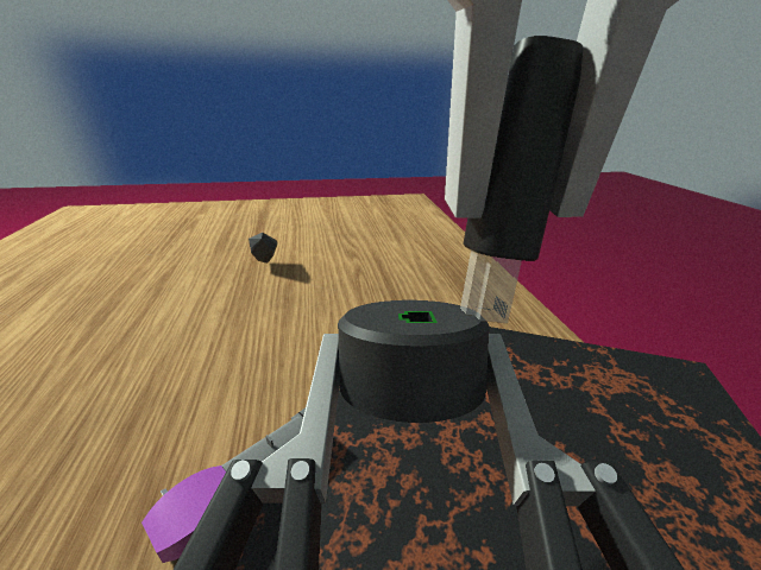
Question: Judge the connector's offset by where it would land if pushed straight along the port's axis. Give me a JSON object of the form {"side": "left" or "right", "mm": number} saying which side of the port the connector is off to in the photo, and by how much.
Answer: {"side": "right", "mm": 17.8}
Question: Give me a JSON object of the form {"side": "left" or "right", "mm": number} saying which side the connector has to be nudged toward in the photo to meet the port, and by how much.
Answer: {"side": "left", "mm": 17.8}
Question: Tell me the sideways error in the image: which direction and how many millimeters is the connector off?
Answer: Right, 17.8 mm
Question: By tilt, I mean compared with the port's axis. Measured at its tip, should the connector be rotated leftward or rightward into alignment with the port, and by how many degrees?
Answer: Rightward, 8°
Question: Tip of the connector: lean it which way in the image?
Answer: Right
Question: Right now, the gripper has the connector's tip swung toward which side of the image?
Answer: Left
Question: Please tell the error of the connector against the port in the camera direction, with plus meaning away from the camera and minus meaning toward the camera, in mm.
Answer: -27.9 mm
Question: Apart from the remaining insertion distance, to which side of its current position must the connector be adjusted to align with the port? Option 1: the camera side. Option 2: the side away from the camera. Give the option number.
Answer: 2
